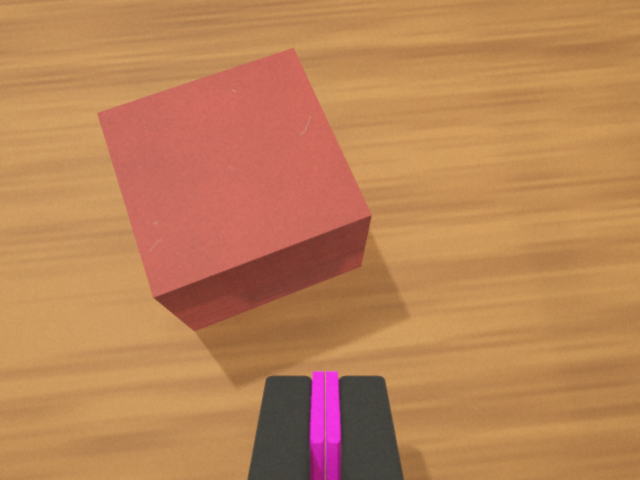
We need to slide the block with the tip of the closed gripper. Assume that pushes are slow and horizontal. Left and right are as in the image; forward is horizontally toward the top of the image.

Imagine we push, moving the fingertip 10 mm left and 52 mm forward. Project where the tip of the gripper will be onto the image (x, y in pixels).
(278, 153)

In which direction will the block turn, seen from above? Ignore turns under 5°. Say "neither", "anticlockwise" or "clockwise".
anticlockwise

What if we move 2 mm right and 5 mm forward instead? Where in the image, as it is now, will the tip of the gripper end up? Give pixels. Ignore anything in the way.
(334, 382)
